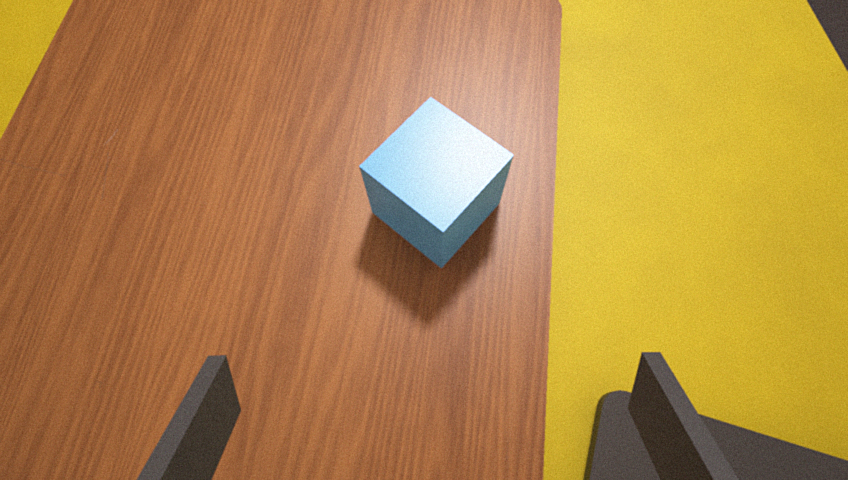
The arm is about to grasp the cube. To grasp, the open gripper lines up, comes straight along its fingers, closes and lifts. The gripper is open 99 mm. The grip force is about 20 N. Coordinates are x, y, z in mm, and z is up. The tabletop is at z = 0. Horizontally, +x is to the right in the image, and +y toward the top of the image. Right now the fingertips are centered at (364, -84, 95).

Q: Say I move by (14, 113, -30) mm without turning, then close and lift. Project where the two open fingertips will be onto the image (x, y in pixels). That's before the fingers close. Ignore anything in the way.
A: (339, 89) and (594, 85)

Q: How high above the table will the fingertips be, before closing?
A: 64 mm

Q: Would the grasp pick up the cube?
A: No.

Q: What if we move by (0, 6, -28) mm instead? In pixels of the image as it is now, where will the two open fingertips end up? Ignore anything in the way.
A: (272, 372) and (595, 369)

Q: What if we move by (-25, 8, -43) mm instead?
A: (211, 368) and (505, 366)
